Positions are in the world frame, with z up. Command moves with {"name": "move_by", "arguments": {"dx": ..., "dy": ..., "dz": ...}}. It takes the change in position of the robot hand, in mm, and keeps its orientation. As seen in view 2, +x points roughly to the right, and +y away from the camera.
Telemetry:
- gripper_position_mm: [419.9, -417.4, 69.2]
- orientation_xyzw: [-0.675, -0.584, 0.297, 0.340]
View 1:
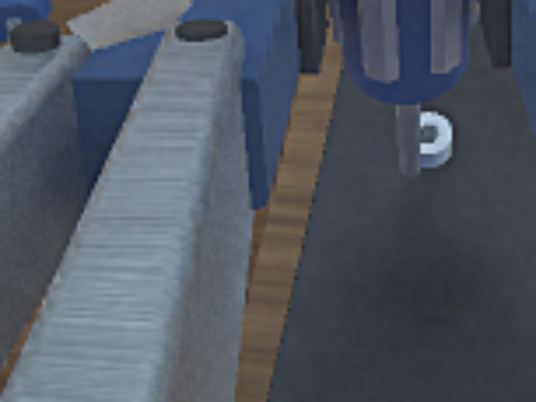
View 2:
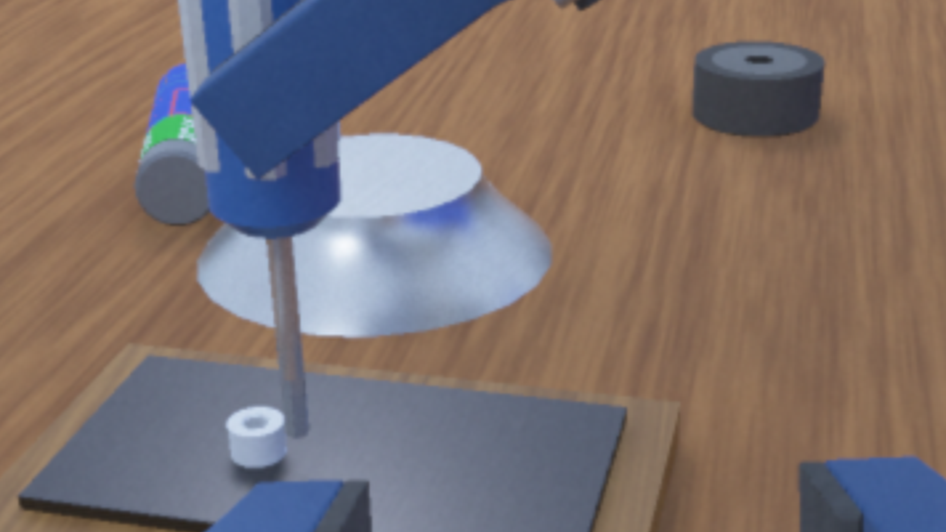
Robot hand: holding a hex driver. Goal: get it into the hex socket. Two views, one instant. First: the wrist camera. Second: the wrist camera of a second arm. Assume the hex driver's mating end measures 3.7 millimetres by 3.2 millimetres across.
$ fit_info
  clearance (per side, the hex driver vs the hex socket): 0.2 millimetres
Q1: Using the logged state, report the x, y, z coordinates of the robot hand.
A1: [419.9, -417.4, 69.2]
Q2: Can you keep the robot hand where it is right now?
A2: {"name": "move_by", "arguments": {"dx": 0.0, "dy": 0.0, "dz": 0.0}}
